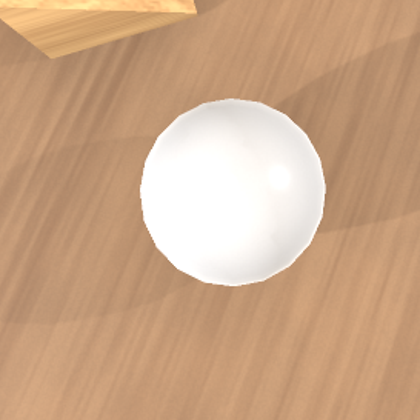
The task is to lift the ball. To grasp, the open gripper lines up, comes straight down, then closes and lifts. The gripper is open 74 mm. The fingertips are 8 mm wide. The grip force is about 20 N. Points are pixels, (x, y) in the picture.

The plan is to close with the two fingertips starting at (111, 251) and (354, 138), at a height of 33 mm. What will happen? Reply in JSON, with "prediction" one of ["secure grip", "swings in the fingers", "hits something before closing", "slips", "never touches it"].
{"prediction": "secure grip"}
